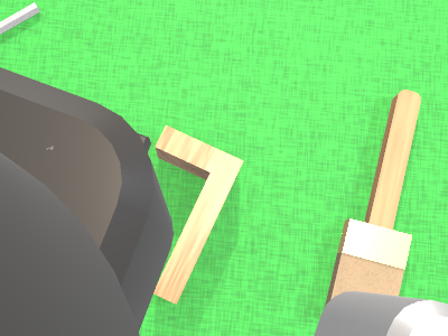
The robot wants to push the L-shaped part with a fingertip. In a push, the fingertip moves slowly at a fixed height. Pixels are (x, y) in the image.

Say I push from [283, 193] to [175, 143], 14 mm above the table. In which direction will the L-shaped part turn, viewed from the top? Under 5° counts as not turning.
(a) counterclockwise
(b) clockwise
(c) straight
a

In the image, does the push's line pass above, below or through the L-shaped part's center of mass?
Above it

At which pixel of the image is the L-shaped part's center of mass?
[195, 207]

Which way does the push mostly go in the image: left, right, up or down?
left
